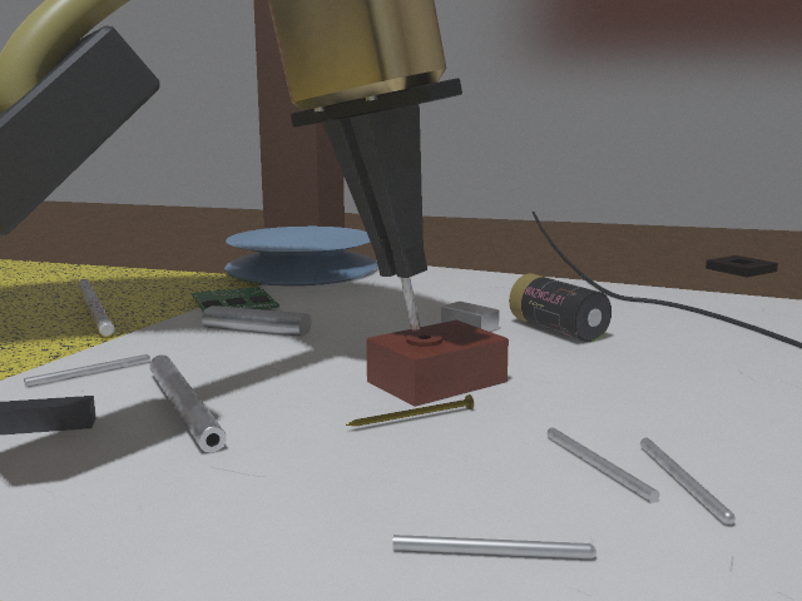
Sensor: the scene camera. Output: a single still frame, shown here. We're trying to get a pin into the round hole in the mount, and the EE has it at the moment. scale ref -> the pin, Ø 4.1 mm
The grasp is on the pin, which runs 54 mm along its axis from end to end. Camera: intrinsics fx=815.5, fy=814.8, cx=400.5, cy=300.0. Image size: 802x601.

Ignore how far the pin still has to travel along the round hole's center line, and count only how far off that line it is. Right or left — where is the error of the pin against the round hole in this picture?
Left
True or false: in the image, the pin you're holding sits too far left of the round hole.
True
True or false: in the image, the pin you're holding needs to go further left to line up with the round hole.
False
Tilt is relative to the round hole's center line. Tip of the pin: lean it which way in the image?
Left
